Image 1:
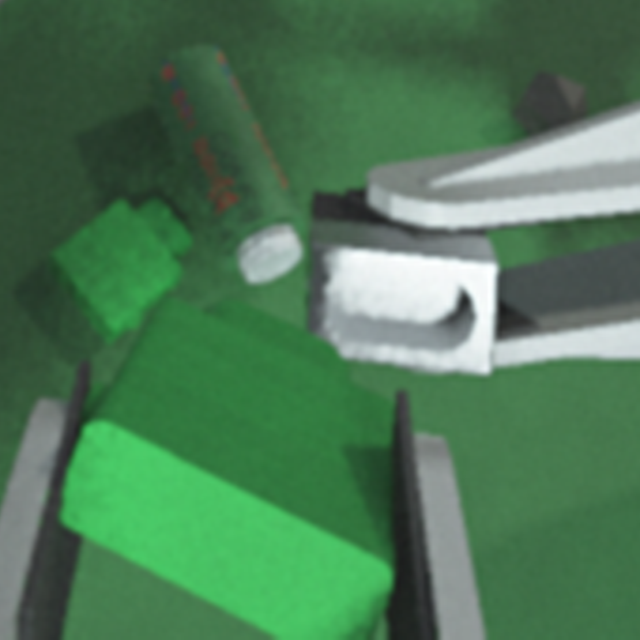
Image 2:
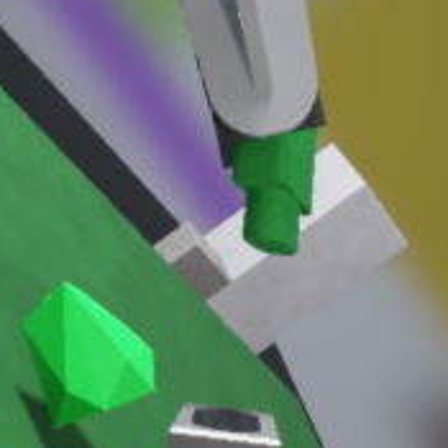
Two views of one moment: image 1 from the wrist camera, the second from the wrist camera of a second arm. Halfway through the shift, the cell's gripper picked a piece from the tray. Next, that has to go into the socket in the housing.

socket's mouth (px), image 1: (400,309)
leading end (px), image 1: (274,350)
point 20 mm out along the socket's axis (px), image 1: (412,384)
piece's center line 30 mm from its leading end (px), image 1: (229,511)
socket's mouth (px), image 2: (226,419)
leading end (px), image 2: (270,247)
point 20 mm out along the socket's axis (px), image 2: (240,278)
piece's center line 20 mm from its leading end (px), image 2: (279,139)
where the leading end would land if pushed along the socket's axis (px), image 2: (256,407)
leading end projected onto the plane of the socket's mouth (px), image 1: (282,260)

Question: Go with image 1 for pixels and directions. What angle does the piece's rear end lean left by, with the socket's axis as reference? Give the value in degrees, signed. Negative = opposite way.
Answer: 5

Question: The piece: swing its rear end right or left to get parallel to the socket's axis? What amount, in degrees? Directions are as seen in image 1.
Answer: right, 5°

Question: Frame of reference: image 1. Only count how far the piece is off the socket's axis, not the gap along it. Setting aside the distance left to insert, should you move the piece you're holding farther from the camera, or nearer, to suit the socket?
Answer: Farther

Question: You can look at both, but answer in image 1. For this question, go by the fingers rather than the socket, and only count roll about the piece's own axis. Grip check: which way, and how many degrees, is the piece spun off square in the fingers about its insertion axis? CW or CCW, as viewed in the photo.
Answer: CW 16°

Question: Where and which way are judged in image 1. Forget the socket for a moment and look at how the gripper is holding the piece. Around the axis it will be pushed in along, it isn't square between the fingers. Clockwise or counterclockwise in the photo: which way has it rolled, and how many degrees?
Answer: clockwise, 16 degrees

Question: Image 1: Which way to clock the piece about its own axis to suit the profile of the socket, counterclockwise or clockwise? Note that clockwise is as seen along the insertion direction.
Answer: counterclockwise
